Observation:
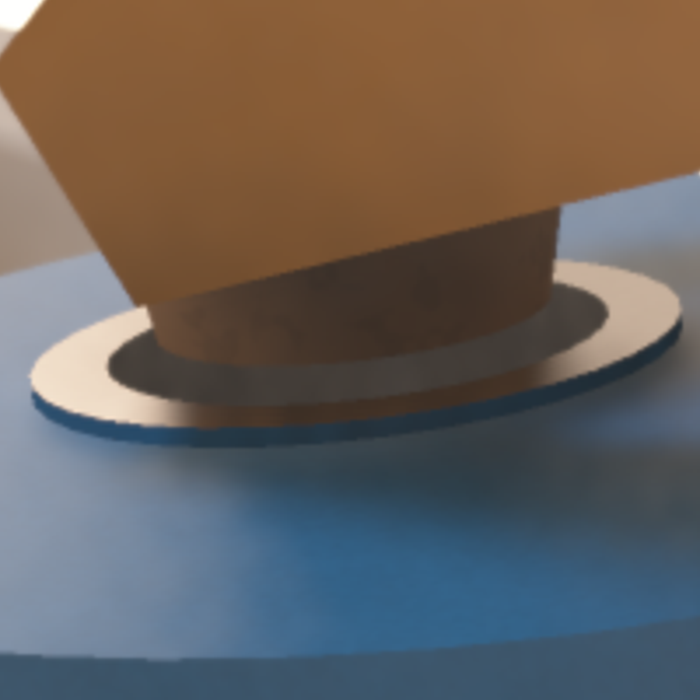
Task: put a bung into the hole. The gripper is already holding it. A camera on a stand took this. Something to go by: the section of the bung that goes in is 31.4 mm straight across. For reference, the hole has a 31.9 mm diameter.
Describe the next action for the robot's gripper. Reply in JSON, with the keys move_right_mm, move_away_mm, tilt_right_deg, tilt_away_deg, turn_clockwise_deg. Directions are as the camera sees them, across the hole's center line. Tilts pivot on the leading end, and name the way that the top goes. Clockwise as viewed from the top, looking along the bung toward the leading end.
{"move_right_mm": 0.2, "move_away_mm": -0.1, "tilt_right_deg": 0, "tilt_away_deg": 0, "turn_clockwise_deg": 0}
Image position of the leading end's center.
[355, 313]
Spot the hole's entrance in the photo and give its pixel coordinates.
[360, 335]
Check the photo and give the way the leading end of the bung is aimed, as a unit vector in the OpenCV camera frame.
[0.06, 0.99, 0.13]
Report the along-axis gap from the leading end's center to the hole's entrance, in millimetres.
1.5 mm
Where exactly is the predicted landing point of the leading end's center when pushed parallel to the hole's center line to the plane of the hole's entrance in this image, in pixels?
[357, 335]
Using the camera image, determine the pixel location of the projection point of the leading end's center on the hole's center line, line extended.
[358, 312]
